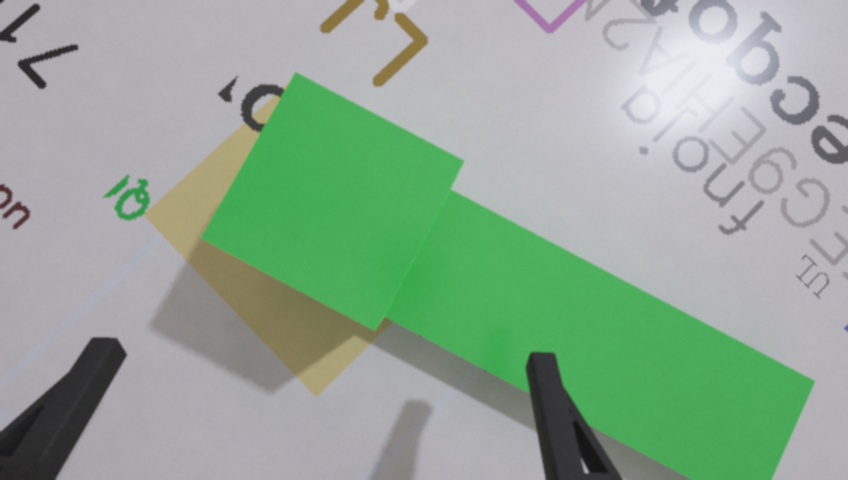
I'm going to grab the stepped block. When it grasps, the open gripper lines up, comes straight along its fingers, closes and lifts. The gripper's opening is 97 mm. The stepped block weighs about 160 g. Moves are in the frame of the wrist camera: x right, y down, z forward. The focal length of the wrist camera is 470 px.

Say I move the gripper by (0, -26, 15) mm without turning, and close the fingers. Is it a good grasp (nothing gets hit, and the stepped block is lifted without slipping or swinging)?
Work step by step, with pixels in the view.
Open fingertips: (157, 236) and (513, 250)
Their height above the table: 28 mm
Way in: clear.
The fingers overlap it by 30 mm from their tips.
Width at the pads: 49 mm
Once gripped, the pads press on it about 15° from head-on.
Weight: about 160 g
Center of mass: (467, 277)
The pads can hold that.
Answer: Yes.

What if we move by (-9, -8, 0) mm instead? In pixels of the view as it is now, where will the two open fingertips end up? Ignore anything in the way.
(85, 314) and (489, 328)

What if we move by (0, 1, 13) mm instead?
(155, 339) and (516, 351)

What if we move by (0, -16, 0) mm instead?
(124, 277) and (526, 292)
